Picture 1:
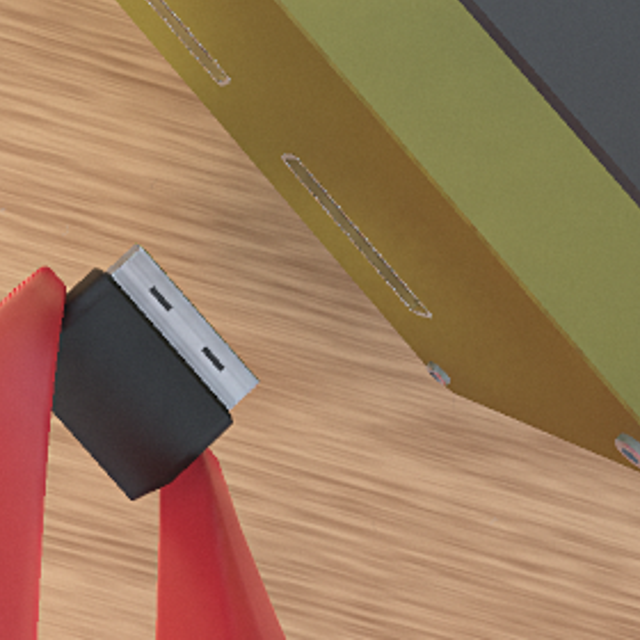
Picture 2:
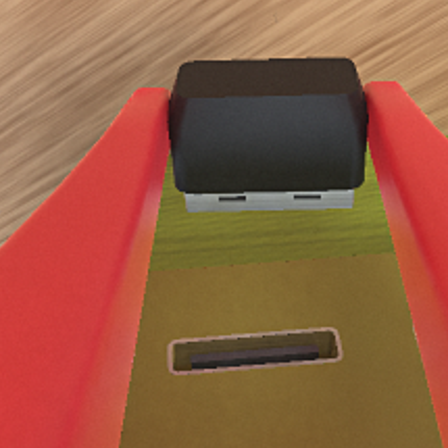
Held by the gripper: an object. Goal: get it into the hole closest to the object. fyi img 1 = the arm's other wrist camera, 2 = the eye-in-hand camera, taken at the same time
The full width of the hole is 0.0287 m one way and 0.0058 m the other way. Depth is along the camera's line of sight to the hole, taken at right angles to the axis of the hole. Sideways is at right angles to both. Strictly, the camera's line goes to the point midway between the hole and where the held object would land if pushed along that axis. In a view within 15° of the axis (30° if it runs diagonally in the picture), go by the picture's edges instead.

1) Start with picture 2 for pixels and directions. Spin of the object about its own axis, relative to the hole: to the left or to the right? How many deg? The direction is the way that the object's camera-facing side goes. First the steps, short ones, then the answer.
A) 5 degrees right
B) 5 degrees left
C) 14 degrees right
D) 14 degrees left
Across its leading end, its midline runs from (186, 202) to (352, 198)
Matched to the hole, that would run from (186, 208) to (351, 193)
So it's rolled about 5° to the left
Final answer: B

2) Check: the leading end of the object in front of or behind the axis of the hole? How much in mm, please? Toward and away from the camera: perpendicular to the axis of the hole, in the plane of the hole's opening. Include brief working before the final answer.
Picture 2: leading end at (269, 200), hole at (254, 350)
Picture 1: leading end at (197, 311), hole at (354, 235)
Let g be the gap along the axis, d the offset away from picture 2's camera, and s the offset to the right in picture 2
s ≈ 2.2 mm
In picture 2 it looks 24.4 mm out along the axis: 0.58 g + 0.82 d - 0.01 s = 24.4
In picture 1 it looks 25.6 mm out along the axis: 0.97 g + 0.23 d - 0.09 s = 25.6
Solving: g = 23.5 mm, d = 13.2 mm
Final answer: Behind, 13.2 mm

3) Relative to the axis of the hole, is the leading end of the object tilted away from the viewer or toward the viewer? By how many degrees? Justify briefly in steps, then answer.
Leading end at (269, 200)
20 mm back along its center line: (267, 109)
If it were straight, that would be at (270, 109)
The difference has a component of 0.3 px toward the viewer
At about 4.12 px/mm, that's 0.3 / 4.12 = 0.1 mm
Its tail end leans asin(0.1 / 20) = 0° that way
Final answer: 0 degrees

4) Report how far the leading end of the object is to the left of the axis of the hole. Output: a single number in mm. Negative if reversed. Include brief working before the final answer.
Leading end at (269, 200), hole at (254, 350)
Gap along the axis ≈ 23.4 mm
Pushed straight in, it lands at (267, 289)
Its miss has a component of 12.3 px to the right
Scale that way ≈ 5.57 px/mm
Offset = 12.3 / 5.57 = 2.2 mm
Final answer: -2.2
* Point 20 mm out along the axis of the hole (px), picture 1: (252, 326)
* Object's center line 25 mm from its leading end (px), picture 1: (78, 423)
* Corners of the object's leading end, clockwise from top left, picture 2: (187, 192), (350, 187), (353, 209), (186, 213)
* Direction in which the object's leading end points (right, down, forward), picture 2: [0.03, 0.77, 0.63]
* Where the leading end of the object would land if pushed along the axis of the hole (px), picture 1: (308, 213)

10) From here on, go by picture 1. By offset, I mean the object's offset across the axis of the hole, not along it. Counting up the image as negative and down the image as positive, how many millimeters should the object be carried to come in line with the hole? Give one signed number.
+6.8 mm
